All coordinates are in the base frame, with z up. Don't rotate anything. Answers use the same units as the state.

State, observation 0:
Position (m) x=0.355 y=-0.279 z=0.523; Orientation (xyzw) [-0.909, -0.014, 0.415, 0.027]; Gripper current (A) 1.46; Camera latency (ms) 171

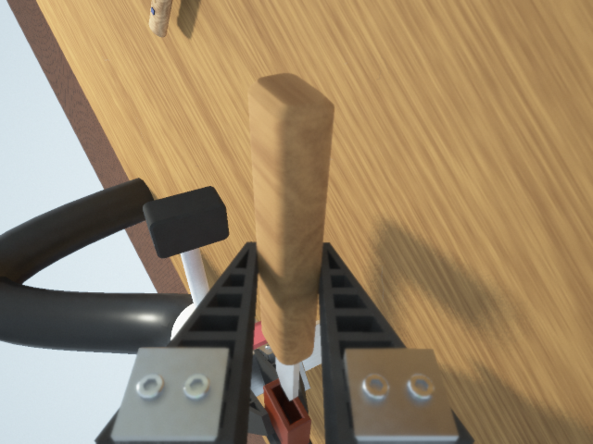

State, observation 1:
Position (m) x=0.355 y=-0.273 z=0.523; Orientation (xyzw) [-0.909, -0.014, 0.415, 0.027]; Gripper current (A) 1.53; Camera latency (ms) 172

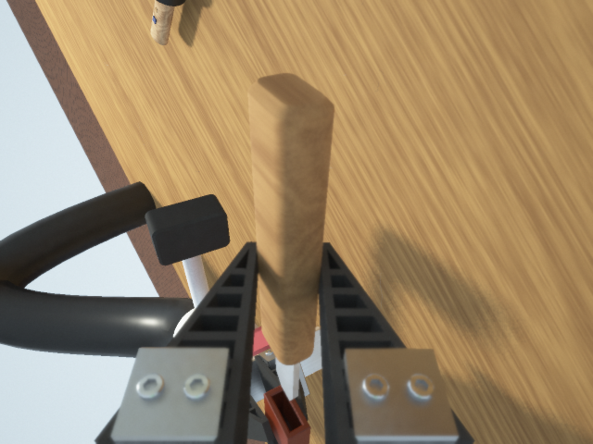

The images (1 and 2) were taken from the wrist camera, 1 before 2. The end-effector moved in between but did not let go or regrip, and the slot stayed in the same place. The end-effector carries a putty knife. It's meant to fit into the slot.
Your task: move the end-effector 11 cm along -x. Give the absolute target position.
x=0.245 y=-0.273 z=0.523
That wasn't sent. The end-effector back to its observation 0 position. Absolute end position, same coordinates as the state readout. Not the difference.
x=0.355 y=-0.279 z=0.523
